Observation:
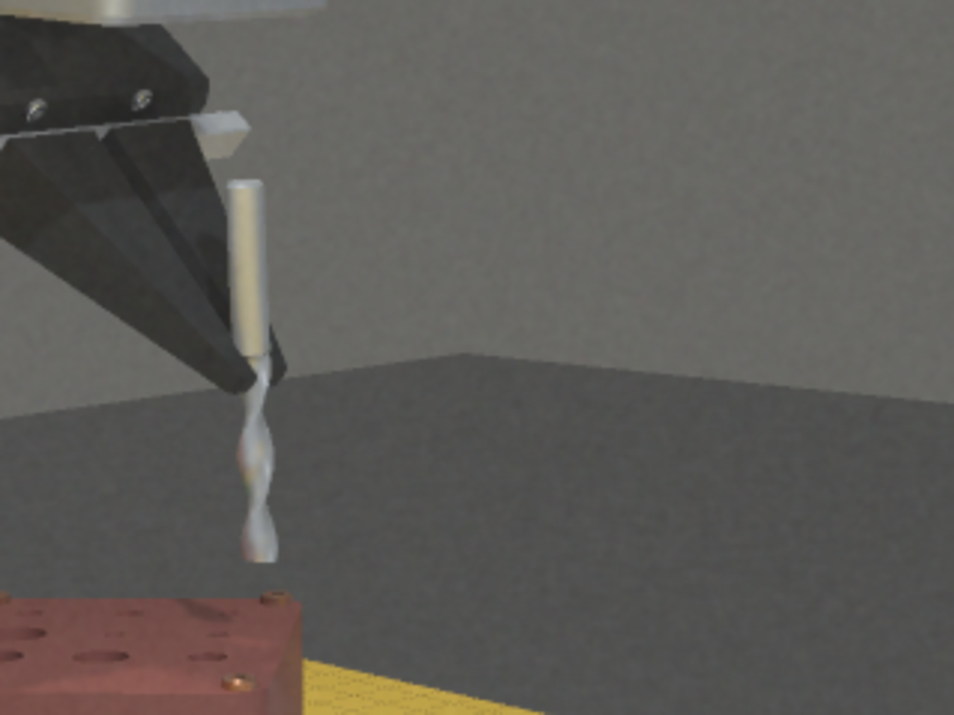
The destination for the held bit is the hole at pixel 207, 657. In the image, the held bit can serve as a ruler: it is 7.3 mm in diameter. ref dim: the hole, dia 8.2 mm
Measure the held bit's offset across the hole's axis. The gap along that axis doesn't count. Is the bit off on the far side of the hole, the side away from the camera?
Yes
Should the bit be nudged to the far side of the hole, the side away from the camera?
No
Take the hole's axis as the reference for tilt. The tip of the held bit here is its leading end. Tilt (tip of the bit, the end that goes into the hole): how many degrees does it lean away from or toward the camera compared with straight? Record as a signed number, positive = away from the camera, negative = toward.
6°
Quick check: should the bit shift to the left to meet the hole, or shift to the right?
It should shift to the left.
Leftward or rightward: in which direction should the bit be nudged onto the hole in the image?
Leftward
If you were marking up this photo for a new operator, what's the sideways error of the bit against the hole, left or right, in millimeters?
Right, 10.7 mm
